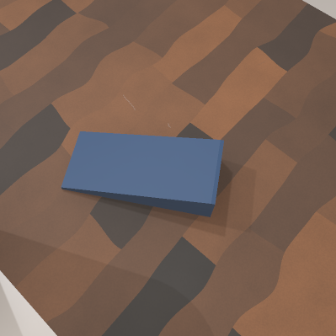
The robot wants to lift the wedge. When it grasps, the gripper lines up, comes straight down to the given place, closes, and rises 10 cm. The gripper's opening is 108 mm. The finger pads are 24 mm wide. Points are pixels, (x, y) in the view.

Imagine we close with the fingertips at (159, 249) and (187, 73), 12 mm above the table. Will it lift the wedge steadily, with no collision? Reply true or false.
true
